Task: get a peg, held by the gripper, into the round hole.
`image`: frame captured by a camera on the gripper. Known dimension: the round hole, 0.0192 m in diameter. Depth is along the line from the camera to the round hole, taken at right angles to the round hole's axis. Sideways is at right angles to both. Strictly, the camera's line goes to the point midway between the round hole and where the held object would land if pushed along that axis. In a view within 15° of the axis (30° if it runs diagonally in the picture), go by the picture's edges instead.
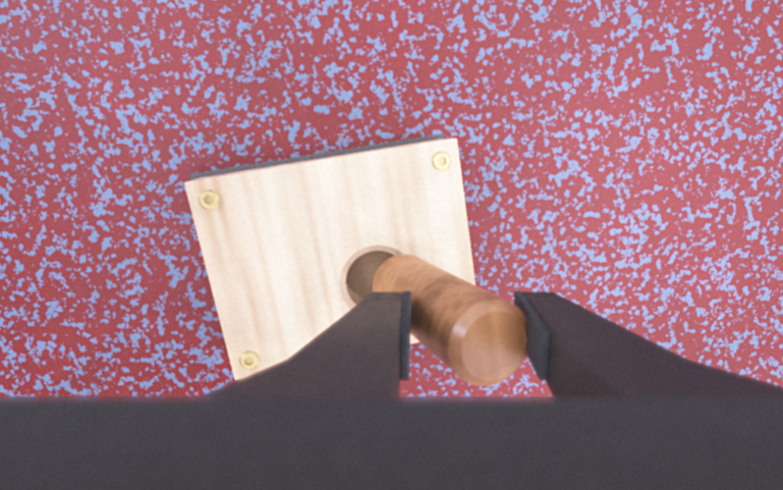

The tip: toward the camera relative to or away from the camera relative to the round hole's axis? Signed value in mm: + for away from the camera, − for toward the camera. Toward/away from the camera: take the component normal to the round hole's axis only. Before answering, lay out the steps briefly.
Tip at (401, 284), round hole at (378, 283)
Gap along the axis ≈ 1.4 mm
Pushed straight in, it lands at (400, 282)
Its miss has a component of 10.8 px away from the camera
Scale that way ≈ 3.21 px/mm
Offset = 10.8 / 3.21 = 3.4 mm
Answer: +3.4
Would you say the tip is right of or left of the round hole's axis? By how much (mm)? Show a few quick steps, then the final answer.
Tip at (401, 284), round hole at (378, 283)
Gap along the axis ≈ 1.4 mm
Pushed straight in, it lands at (400, 282)
Its miss has a component of 19.7 px right
Scale that way ≈ 3.32 px/mm
Offset = 19.7 / 3.32 = 5.9 mm
Answer: right, 5.9 mm
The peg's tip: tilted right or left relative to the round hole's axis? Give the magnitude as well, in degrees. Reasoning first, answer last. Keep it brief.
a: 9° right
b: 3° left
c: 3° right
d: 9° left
Tip at (401, 284)
50 mm back along its center line: (472, 331)
If it were straight, that would be at (434, 336)
The difference has a component of 35.4 px right
At about 4.54 px/mm, that's 35.4 / 4.54 = 7.8 mm
Its rear end leans asin(7.8 / 50) = 9° that way, so its tip points left
Answer: d
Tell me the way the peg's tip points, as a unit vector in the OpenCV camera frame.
[-0.34, -0.23, 0.91]
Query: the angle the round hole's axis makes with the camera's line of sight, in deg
15°
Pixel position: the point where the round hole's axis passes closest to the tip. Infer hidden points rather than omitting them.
(378, 284)
